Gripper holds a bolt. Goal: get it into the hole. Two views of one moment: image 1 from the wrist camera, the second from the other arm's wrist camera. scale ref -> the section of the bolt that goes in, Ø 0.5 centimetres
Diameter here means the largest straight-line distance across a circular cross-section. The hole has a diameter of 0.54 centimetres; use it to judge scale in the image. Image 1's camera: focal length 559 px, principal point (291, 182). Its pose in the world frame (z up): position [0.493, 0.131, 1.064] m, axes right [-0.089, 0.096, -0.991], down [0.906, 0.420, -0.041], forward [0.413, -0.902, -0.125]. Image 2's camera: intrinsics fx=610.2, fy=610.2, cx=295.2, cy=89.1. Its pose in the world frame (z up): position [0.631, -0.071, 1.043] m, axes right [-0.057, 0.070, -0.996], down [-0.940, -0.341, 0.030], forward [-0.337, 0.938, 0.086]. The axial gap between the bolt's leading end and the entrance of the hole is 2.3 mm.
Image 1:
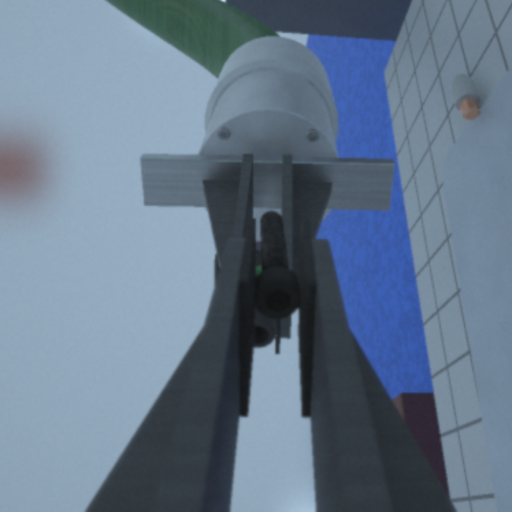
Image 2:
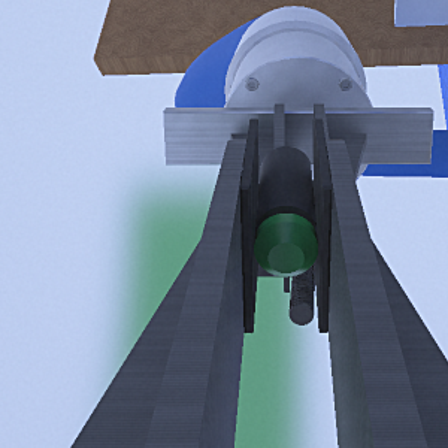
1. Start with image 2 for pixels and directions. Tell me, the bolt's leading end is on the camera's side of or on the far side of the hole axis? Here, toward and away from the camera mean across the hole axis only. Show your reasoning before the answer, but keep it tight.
Leading end at (301, 315), hole at (286, 168)
Gap along the axis ≈ 2.3 mm
Pushed straight in, it lands at (301, 323)
Its miss has a component of 155.1 px away from the camera
Scale that way ≈ 4.72 px/mm
Offset = 155.1 / 4.72 = 32.9 mm
Answer: Far side
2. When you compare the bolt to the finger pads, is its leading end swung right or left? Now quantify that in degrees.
Left, 3°
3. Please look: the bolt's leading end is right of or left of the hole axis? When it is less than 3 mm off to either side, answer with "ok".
ok
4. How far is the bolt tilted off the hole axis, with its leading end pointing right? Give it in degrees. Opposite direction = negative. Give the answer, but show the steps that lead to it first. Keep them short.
Leading end at (301, 315)
10 mm back along its center line: (303, 285)
If it were straight, that would be at (300, 282)
The difference has a component of 2.6 px right
At about 4.79 px/mm, that's 2.6 / 4.79 = 0.5 mm
Its tail end leans asin(0.5 / 10) = 3° that way, so its leading end points left
Answer: -3
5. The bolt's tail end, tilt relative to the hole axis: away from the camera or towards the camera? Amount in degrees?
Away, 4°
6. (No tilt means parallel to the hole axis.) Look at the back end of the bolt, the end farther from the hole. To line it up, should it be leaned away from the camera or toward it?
Toward it
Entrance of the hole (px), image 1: (257, 335)
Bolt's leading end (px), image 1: (271, 220)
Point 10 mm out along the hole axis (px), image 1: (255, 364)
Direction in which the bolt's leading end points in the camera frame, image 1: [-0.07, -0.35, 0.93]
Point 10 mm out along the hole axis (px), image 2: (286, 143)
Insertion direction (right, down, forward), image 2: [0.01, 0.34, -0.94]
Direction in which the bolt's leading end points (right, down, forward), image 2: [-0.04, 0.27, -0.96]
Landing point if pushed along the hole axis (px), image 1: (271, 215)
